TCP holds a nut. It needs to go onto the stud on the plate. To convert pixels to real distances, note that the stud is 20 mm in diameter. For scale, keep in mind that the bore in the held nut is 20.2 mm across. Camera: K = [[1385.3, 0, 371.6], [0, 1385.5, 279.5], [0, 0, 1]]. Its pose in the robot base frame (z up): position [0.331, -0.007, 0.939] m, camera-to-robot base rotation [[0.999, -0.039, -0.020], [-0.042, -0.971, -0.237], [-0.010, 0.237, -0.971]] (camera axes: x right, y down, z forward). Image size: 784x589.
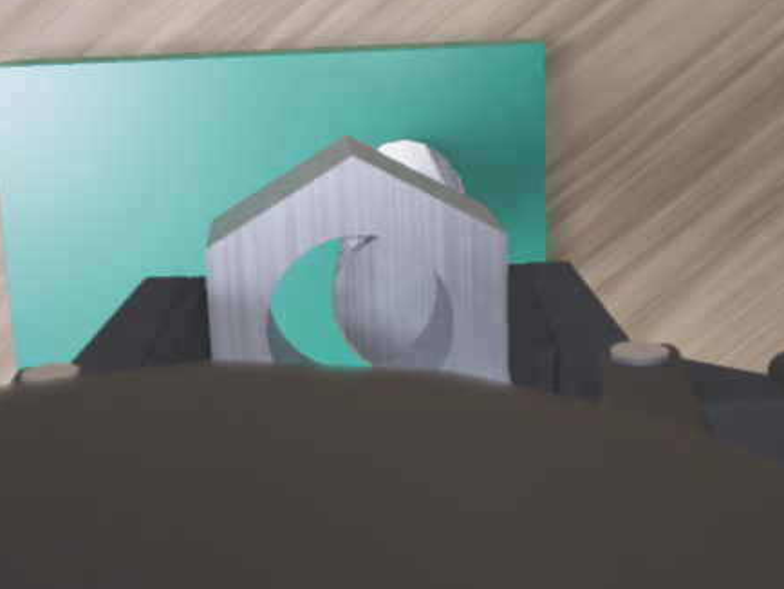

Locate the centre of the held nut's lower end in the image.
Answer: (352, 287)
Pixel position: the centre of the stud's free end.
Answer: (412, 302)
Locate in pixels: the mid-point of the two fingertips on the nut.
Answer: (358, 320)
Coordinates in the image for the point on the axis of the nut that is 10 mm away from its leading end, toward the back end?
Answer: (356, 309)
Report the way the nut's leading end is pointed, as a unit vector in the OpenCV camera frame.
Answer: [-0.06, -0.24, 0.97]
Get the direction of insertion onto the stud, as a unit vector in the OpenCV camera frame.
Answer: [0.01, -0.24, 0.97]
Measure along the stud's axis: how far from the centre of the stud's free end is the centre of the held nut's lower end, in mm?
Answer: Hard to tell from nearly end-on: about 0 to 12 mm. A side view would help.
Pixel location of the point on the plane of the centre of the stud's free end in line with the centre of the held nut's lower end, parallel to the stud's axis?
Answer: (352, 285)
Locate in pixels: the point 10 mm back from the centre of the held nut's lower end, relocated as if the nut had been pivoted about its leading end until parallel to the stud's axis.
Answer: (350, 309)
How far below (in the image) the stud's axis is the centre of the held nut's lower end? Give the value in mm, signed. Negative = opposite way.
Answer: -2.2
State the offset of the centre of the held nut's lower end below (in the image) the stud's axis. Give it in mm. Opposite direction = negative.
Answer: -2.2
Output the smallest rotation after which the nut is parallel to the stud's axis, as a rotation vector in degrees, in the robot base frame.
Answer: [0, -4, 0]
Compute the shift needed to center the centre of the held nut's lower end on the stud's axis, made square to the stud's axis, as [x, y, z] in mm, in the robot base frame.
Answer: [7.1, -2.5, 0.0]
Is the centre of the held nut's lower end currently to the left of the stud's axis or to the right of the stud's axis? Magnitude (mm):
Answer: 7.2 mm left
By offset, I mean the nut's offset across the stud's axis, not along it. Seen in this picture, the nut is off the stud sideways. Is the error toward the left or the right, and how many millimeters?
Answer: Toward the left, 7.2 mm
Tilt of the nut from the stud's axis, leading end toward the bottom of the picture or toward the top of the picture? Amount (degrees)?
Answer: 0°
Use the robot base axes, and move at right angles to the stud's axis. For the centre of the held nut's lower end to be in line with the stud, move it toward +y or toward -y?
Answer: -y
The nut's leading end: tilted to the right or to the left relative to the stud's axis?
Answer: Left
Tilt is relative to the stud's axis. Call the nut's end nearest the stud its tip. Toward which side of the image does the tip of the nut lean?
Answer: Left
